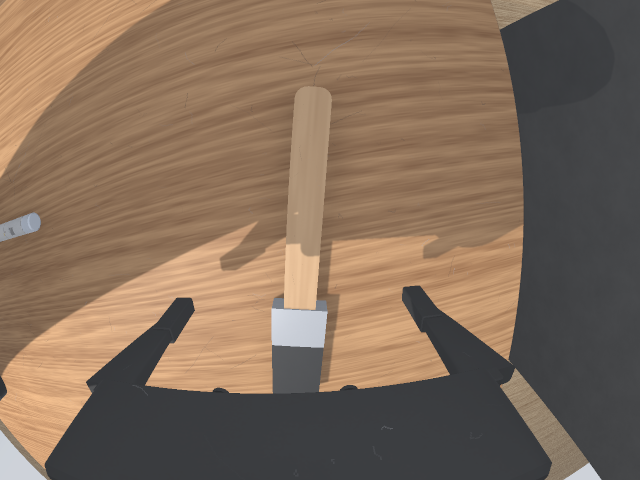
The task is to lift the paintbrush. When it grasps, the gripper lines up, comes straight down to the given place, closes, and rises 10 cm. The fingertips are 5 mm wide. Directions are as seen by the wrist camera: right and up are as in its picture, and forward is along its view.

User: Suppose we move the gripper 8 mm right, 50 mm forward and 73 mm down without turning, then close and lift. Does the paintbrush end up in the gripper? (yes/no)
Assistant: yes

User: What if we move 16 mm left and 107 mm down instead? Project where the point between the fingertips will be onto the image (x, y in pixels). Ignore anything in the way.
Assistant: (273, 466)
